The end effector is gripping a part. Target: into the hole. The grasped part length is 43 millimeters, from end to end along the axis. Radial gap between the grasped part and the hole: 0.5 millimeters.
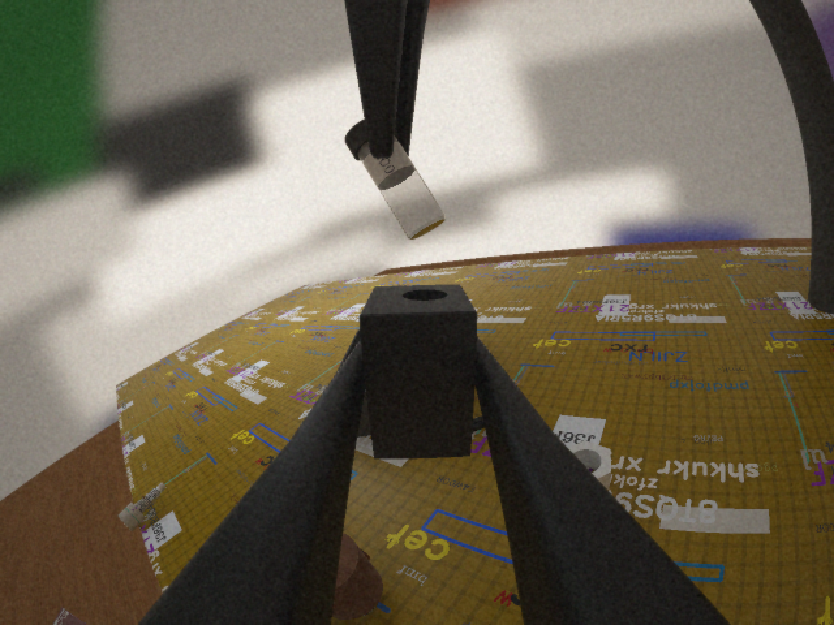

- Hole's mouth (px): [424, 294]
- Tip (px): [428, 229]
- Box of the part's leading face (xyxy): [411, 219, 445, 239]
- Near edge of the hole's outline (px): [424, 300]
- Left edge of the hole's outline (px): [402, 295]
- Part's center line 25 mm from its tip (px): [390, 168]
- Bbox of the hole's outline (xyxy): [402, 289, 447, 300]
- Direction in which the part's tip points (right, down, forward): [0.50, 0.86, 0.06]
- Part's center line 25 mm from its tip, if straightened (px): [426, 154]
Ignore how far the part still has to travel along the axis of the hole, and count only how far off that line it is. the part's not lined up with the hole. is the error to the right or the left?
to the right
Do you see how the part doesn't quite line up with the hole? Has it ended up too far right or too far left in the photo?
It's ended up too far right.
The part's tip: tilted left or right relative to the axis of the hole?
Right
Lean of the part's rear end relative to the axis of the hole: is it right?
No
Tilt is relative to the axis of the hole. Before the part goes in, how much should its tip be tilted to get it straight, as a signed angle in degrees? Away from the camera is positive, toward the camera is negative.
+12°
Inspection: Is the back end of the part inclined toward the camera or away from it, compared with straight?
The back end is inclined 12° away from the camera.
